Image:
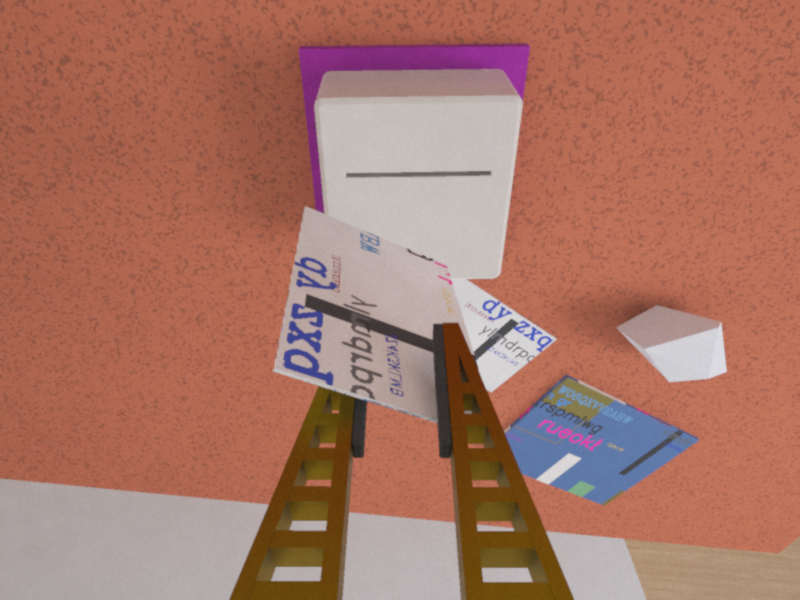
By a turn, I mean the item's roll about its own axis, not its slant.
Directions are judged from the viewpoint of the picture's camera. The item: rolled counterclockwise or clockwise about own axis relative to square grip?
Clockwise

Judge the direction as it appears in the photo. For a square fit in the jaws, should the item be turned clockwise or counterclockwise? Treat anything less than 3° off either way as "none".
Counterclockwise

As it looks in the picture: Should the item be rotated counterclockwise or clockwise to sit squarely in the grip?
Counterclockwise

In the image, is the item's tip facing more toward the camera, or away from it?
Away

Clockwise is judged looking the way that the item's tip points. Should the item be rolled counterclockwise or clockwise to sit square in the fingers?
Counterclockwise
